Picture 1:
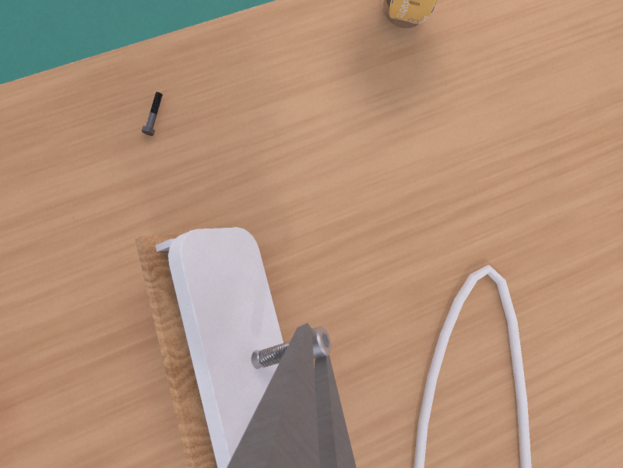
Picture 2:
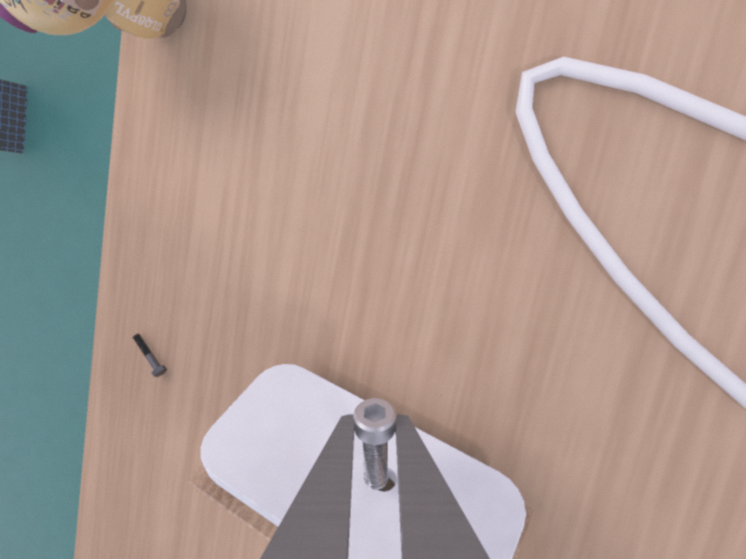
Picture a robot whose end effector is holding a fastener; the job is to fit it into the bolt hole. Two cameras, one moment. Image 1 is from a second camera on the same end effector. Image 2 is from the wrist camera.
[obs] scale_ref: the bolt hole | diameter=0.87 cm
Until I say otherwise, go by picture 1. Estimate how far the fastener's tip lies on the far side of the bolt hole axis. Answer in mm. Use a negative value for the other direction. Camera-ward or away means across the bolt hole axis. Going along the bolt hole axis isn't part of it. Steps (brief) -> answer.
Picture 1: tip at (262, 358), bolt hole at (257, 359)
Picture 2: tip at (375, 479), bolt hole at (384, 478)
Let g be the gap along the axis, d the offset away from picture 1's camera, and s the offset downward in picture 1
s ≈ 0.1 mm
In picture 1 it looks 2.1 mm out along the axis: 0.75 g + 0.66 d = 2.1
In picture 2 it looks -2.7 mm across the axis (right is positive): 0.7 d + 0.72 s = -2.7
Solving: g = 6.3 mm, d = -4.0 mm
So: -4.0
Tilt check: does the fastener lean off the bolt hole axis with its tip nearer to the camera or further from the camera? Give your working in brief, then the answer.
If it were straight, the fastener would be seen about 49° from end-on
It's seen about 56° from end-on
Its tail end leans 56 - 49 = 7° further from the camera, so its tip points nearer to the camera
So: nearer
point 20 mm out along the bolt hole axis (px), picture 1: (291, 354)
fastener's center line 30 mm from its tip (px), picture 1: (319, 341)
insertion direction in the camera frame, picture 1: [-0.84, 0.26, 0.48]
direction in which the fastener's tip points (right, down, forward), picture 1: [-0.87, 0.36, 0.34]
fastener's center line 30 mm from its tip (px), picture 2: (374, 418)
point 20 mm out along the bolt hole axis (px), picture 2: (384, 451)
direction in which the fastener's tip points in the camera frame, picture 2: [0.01, 0.82, 0.57]
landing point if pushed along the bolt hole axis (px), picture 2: (375, 487)
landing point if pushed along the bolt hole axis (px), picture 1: (251, 360)
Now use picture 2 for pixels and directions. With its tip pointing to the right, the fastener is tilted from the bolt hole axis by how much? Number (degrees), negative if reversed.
+1
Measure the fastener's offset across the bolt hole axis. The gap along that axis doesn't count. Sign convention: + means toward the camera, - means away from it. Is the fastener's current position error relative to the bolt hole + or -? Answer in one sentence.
The error is +.
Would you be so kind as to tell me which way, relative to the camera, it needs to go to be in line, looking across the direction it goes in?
Away from the camera
